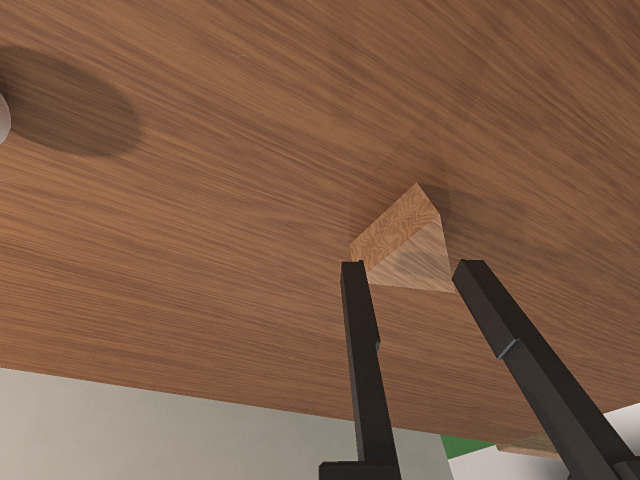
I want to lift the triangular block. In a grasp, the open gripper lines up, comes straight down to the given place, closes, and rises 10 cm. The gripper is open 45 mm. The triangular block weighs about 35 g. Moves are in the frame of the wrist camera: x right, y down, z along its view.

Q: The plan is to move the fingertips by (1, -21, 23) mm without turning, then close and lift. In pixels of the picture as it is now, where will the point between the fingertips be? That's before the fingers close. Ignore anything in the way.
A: (396, 228)

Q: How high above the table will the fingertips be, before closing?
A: 19 mm

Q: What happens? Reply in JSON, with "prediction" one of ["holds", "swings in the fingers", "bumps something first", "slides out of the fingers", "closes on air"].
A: {"prediction": "bumps something first"}
